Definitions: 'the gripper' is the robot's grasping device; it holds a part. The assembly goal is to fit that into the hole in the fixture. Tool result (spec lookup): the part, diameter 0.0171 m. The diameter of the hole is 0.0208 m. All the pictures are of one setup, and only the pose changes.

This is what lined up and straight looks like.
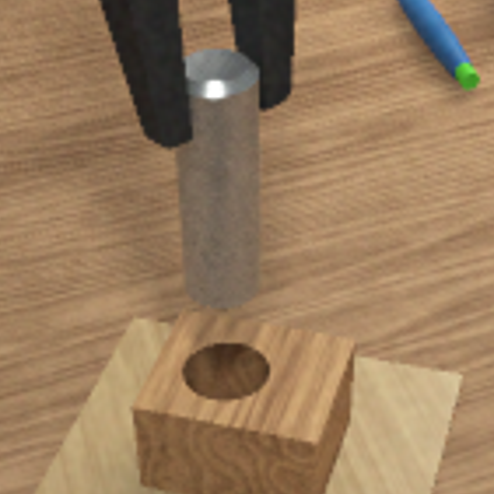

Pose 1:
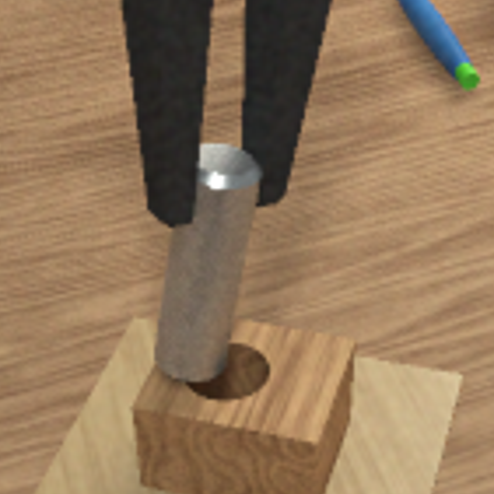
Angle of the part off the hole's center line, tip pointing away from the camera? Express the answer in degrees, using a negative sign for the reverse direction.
-4

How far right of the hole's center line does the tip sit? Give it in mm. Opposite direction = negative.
-8.8

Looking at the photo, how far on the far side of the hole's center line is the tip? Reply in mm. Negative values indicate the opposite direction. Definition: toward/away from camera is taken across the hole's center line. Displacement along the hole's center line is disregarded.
0.2
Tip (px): [188, 364]
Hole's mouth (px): [226, 370]

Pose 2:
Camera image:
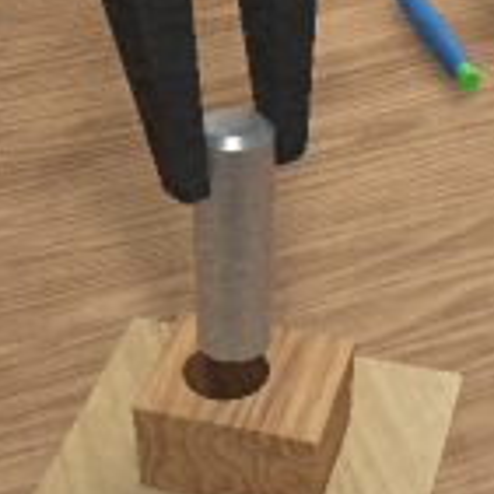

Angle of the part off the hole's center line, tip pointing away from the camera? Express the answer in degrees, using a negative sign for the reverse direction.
-6

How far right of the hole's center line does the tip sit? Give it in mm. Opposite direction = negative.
2.0

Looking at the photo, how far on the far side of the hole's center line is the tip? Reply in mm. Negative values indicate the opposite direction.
-4.5
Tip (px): [234, 346]
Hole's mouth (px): [226, 370]

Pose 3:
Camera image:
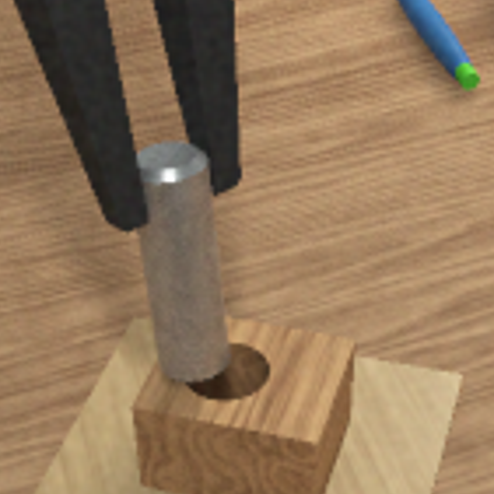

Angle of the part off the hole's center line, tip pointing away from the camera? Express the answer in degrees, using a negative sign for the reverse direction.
-7

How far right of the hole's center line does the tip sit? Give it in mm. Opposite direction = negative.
-7.2

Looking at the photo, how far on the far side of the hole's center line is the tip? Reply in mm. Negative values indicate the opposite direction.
0.5
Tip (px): [195, 366]
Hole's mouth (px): [226, 370]

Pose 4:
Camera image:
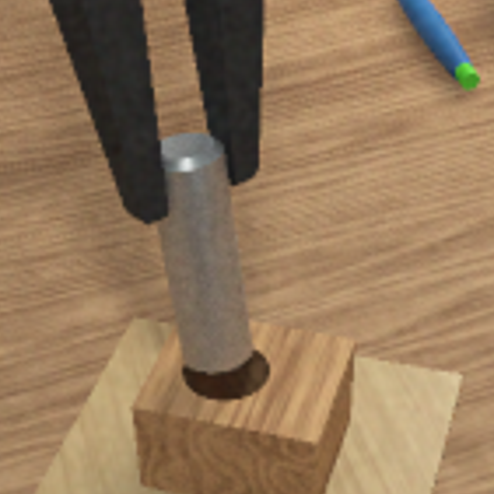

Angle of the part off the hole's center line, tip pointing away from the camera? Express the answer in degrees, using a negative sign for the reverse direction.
-8

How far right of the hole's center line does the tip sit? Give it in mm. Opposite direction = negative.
-1.6

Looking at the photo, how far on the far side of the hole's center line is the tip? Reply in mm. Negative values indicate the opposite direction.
2.6
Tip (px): [219, 358]
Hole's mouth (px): [226, 370]

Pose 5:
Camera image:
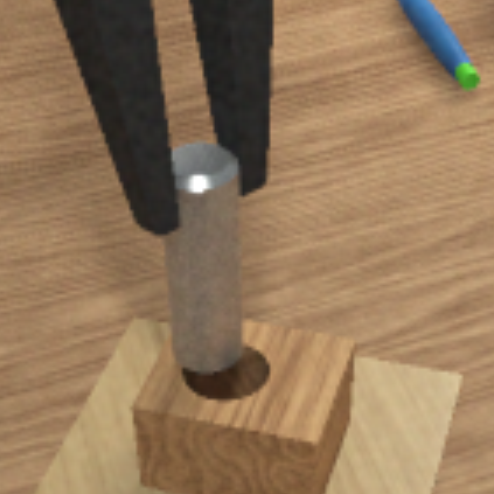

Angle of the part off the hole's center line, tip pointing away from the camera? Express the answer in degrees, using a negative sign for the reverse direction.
0

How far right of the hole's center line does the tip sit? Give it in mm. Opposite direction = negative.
-4.1

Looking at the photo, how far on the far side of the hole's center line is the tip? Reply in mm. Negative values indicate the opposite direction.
5.9
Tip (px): [208, 354]
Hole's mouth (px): [226, 370]

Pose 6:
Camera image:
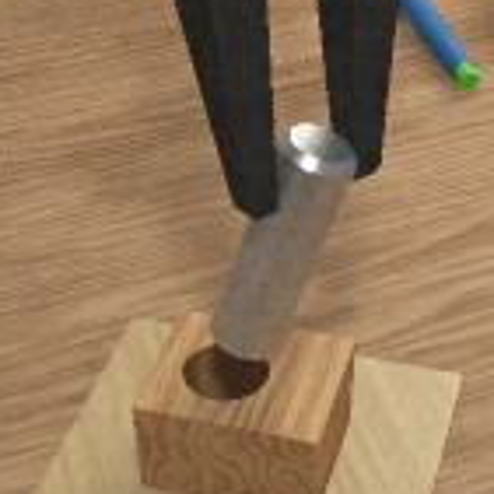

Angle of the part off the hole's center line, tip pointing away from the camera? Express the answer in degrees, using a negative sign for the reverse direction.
0

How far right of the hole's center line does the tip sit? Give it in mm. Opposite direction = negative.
3.9

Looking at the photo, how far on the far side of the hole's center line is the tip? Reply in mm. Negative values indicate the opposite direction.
1.7
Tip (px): [241, 340]
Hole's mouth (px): [226, 370]
